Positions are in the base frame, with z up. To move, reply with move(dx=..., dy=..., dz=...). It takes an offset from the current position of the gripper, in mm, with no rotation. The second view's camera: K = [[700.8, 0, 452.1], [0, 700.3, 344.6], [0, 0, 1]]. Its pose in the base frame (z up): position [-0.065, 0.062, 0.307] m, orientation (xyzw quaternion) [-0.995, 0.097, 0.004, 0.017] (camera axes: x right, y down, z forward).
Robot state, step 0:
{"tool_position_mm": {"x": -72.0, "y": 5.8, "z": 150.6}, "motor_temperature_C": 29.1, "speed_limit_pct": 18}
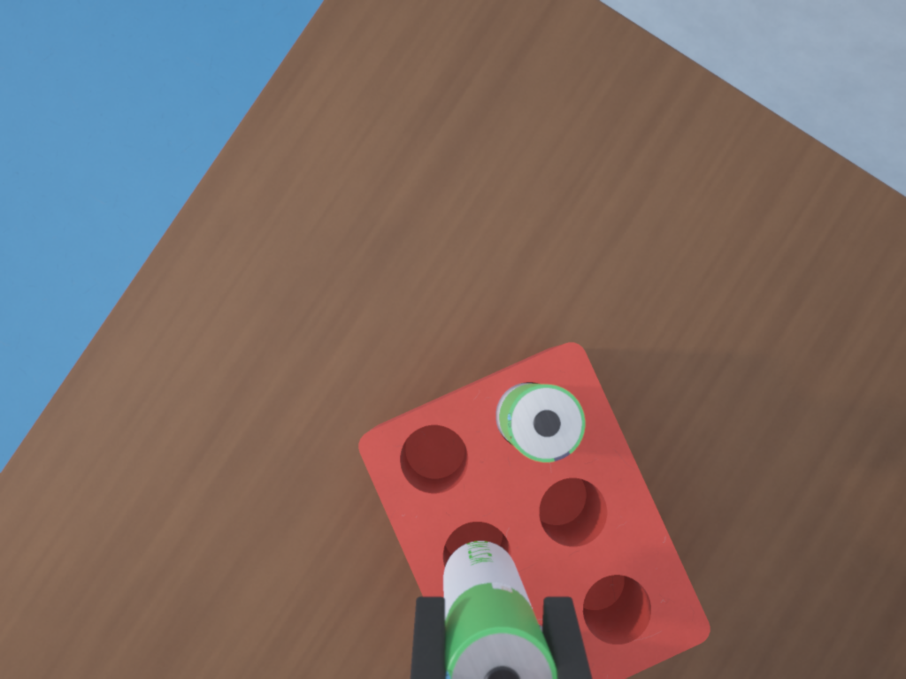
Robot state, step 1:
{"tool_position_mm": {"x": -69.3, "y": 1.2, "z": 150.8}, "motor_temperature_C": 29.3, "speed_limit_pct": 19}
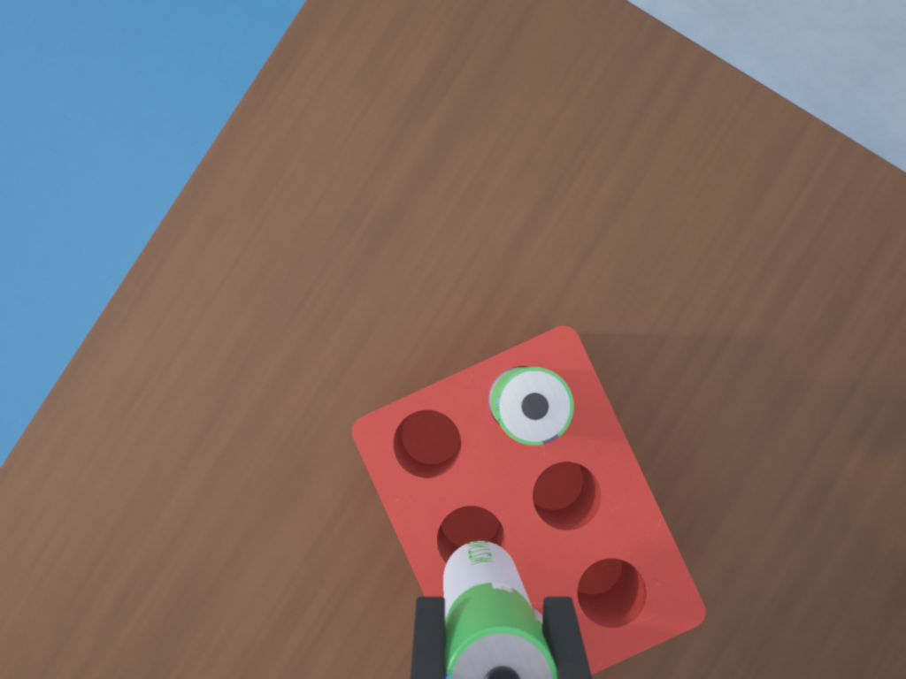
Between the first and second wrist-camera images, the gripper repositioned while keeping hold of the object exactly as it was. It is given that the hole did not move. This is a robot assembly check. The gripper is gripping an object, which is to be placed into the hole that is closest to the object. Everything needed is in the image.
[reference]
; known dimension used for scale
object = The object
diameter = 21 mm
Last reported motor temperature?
29.3 C
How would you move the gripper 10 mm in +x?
move(dx=10.0, dy=0.0, dz=0.0)
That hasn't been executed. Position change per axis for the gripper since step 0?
{"x": 2.7, "y": -4.6, "z": 0.2}
